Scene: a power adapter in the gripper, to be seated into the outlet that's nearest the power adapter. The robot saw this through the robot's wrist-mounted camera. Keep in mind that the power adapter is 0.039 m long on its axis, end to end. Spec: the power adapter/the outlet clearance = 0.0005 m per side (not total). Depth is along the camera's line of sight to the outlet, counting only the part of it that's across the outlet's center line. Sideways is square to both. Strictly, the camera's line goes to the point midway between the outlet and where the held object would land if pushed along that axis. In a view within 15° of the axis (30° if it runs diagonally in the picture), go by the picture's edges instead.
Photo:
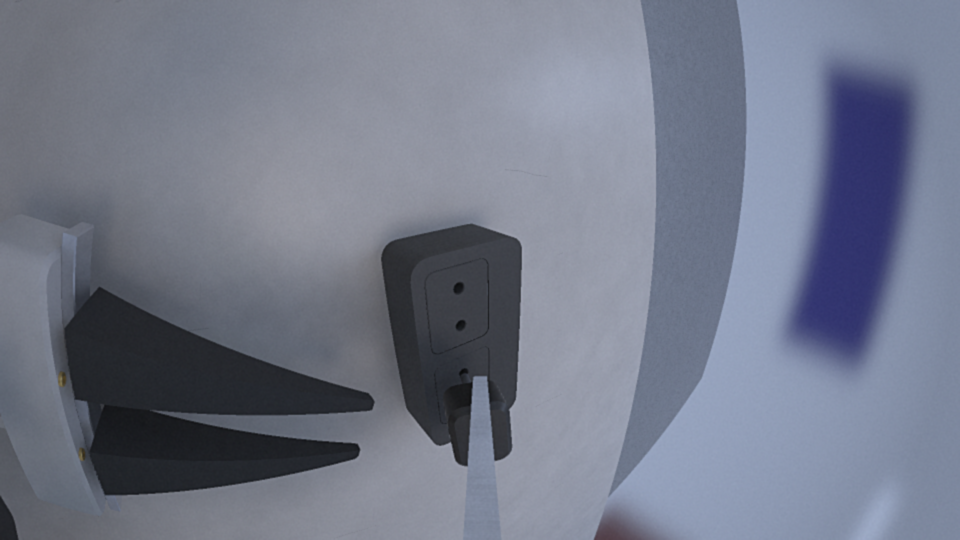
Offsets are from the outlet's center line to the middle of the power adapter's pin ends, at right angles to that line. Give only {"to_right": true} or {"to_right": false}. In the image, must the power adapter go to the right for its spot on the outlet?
{"to_right": true}
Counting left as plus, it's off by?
1.4 mm
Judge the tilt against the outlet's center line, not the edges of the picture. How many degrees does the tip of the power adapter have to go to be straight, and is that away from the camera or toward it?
22.2°, toward the camera
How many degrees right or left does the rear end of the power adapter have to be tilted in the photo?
14.9° right.
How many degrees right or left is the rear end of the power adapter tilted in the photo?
14.9° left.
